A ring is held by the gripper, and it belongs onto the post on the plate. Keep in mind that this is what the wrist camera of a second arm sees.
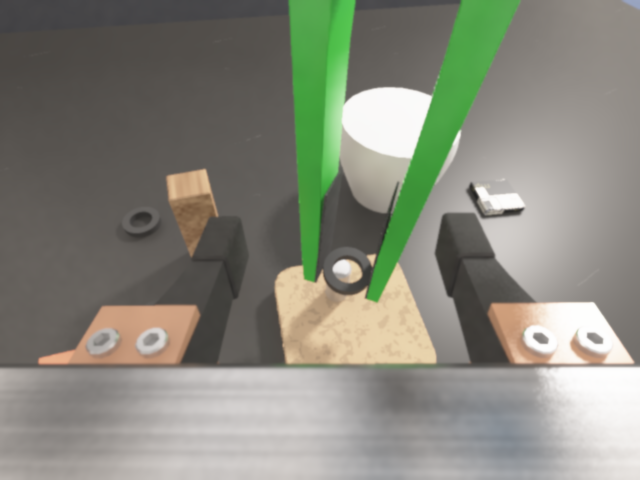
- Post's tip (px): (339,267)
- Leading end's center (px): (346,273)
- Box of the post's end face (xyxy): [329, 259, 349, 275]
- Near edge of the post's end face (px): (338,275)
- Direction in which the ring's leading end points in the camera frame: [-0.08, 0.51, 0.86]

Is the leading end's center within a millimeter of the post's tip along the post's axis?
No
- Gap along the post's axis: 5.3 mm
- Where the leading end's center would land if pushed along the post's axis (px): (345,279)

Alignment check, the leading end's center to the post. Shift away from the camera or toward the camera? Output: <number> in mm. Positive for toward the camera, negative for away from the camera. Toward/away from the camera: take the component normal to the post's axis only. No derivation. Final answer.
-6.1

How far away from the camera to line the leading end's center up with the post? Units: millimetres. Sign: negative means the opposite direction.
6.1

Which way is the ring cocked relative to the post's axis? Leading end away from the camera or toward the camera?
Away

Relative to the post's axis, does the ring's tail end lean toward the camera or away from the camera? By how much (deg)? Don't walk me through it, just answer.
Toward, 8°
